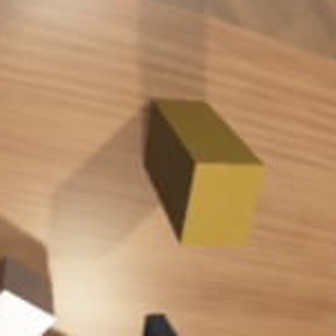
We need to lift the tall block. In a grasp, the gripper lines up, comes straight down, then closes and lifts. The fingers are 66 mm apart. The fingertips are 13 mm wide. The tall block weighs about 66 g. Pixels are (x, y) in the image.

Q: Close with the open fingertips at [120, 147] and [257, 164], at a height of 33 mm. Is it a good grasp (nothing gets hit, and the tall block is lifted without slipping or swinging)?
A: Yes.
